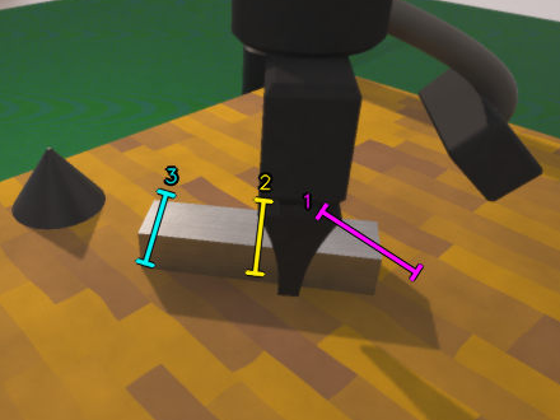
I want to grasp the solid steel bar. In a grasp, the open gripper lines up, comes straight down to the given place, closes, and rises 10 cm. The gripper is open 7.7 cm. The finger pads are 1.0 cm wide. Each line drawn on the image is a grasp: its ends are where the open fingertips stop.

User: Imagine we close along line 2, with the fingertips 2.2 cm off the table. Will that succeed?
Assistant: Yes.
